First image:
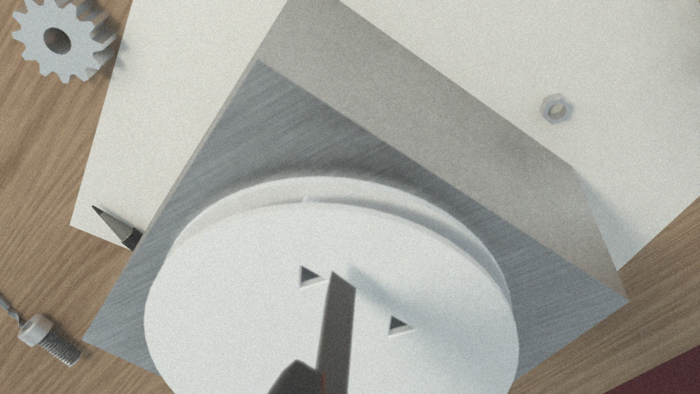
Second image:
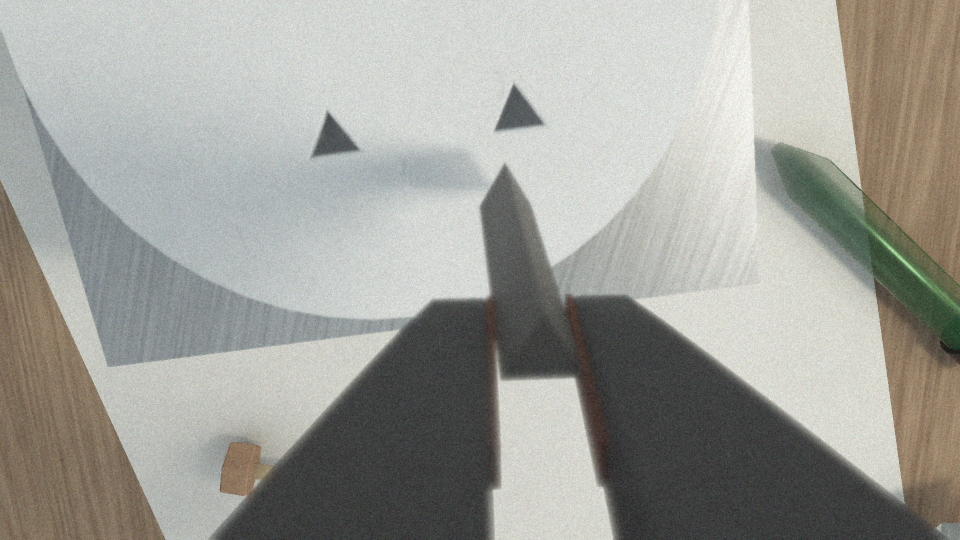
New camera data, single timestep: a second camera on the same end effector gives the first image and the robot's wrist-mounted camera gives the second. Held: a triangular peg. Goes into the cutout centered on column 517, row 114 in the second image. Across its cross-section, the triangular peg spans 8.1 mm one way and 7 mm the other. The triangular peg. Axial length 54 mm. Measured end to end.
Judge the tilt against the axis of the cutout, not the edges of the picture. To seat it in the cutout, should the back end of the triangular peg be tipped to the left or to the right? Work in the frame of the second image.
left
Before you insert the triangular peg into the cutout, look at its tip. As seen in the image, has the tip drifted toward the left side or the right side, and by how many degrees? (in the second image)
The left side, 3 degrees
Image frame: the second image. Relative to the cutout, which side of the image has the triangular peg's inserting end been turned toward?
Left
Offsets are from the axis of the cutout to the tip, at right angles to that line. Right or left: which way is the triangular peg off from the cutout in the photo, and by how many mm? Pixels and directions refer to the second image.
Left, 2.0 mm
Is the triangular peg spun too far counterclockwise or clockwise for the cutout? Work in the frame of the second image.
Clockwise
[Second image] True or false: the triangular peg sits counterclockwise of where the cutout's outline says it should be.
False.
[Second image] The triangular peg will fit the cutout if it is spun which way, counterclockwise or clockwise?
counterclockwise
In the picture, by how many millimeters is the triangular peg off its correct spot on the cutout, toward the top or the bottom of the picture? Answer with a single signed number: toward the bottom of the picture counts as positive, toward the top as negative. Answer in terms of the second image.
+10.8 mm
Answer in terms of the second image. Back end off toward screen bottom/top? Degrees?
Toward screen bottom, 5°
